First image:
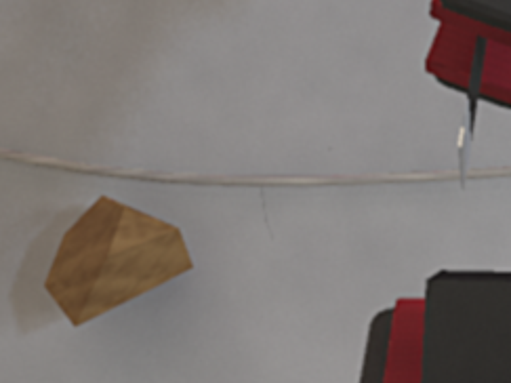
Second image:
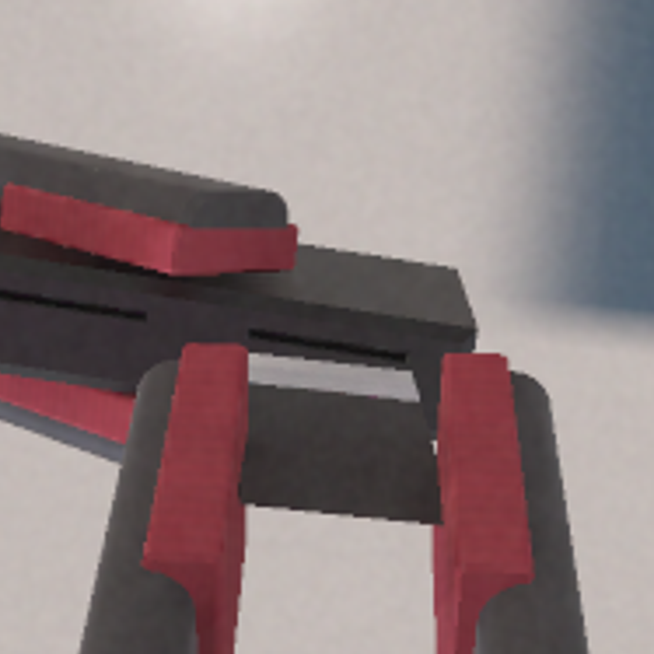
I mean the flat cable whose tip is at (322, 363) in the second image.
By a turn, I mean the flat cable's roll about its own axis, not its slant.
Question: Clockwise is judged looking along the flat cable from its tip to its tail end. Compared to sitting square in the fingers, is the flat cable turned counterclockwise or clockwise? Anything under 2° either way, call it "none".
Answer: Counterclockwise
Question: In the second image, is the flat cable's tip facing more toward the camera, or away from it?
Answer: Away
